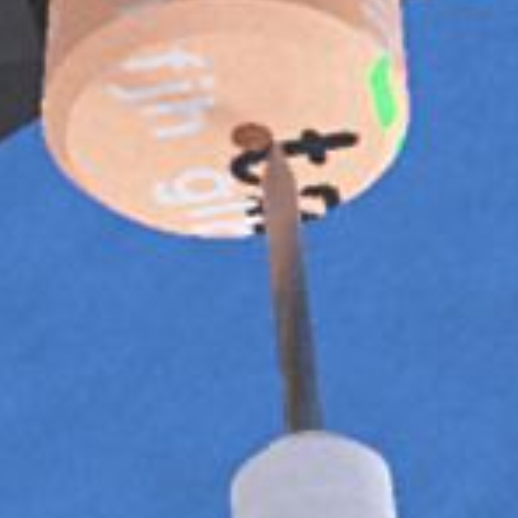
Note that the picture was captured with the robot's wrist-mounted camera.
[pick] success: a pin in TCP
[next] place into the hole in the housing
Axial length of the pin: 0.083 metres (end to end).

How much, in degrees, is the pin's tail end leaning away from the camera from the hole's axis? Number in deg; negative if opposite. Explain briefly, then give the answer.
Leading end at [274, 140]
30 mm back along its center line: [309, 473]
If it were straight, that would be at [284, 490]
The difference has a component of 14.5 px towards the camera
At about 7.96 px/mm, that's 14.5 / 7.96 = 1.8 mm
Its tail end leans asin(1.8 / 30) = 3° that way, so its leading end points away from the camera
Answer: -3
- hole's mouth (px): [251, 136]
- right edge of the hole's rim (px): [272, 136]
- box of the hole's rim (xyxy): [229, 123, 272, 150]
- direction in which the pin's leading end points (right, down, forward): [-0.11, -0.64, 0.76]
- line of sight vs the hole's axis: 51°
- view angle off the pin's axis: 47°
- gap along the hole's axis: 0.8 mm
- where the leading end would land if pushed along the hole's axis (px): [274, 133]
